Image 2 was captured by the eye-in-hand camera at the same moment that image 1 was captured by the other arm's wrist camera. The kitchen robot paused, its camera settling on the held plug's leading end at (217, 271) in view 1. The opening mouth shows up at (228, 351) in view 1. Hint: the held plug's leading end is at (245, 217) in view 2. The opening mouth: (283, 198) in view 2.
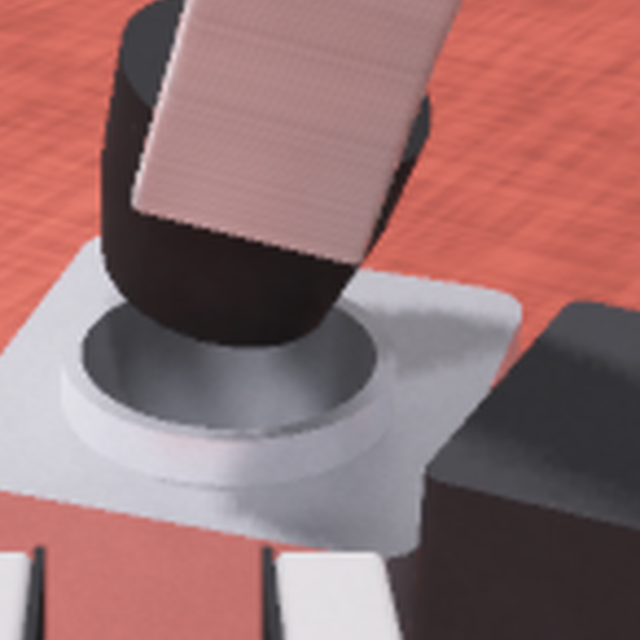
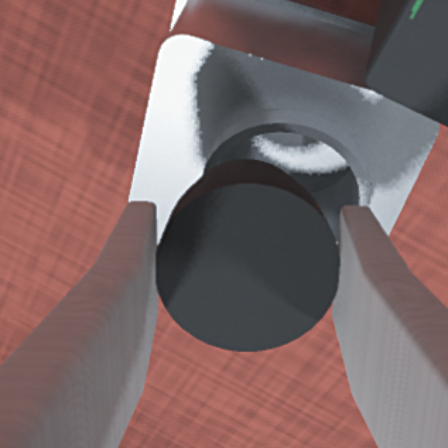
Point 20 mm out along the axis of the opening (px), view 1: (232, 181)
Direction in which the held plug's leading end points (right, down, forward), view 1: [-0.23, 0.72, 0.65]
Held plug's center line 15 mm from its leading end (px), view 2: (246, 248)
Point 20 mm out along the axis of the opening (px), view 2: (274, 257)
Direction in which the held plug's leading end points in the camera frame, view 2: [0.01, -0.38, 0.93]
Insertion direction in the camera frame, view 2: [0.15, -0.58, 0.80]
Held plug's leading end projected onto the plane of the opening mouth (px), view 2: (248, 202)
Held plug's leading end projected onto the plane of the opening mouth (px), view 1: (216, 317)

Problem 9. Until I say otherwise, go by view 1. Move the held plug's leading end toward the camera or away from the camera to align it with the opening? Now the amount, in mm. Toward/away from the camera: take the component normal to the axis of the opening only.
7.4 mm toward

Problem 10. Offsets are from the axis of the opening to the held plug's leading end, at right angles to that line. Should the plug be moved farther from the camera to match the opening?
No

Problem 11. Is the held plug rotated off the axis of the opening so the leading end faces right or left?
Left

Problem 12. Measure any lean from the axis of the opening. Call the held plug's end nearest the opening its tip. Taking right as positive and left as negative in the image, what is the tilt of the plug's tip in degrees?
-13.3°

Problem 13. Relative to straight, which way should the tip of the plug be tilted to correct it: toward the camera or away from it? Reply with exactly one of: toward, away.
toward

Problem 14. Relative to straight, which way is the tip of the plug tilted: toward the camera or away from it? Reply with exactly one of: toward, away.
away

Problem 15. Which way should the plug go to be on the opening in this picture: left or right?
right

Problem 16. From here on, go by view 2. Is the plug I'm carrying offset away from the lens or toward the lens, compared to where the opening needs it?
It's offset away from the lens.

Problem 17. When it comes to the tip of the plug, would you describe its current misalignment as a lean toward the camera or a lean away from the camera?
Away

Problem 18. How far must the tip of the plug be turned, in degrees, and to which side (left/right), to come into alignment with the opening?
6.2 degrees, right

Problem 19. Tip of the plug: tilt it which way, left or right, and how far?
6.2° to the right
